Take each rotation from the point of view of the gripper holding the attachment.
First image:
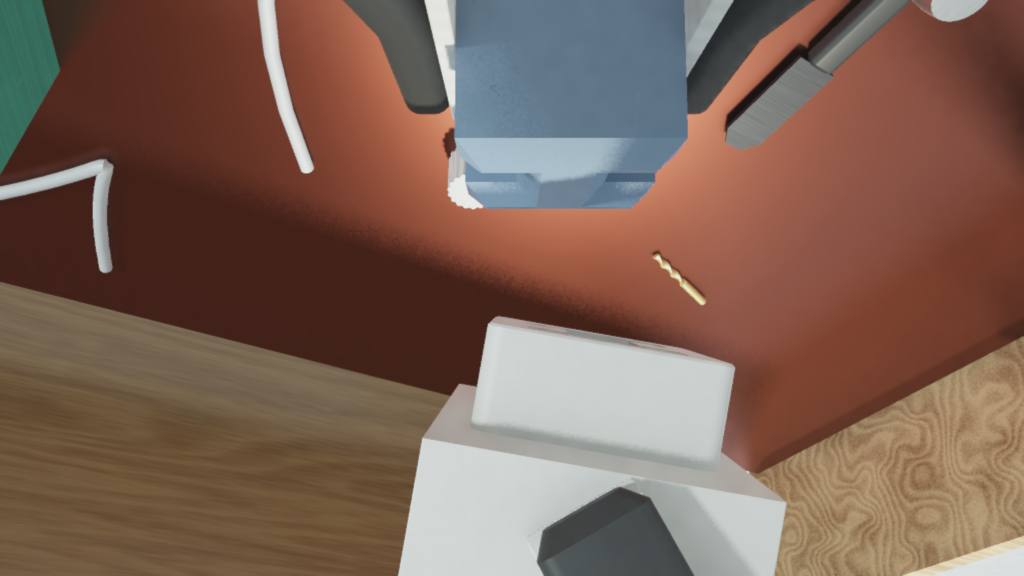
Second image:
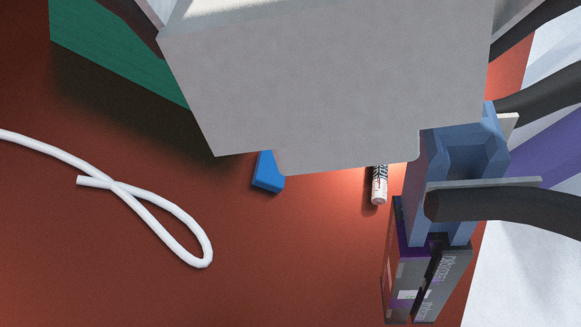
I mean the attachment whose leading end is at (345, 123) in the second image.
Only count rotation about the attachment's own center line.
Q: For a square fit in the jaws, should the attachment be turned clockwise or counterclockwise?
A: Counterclockwise
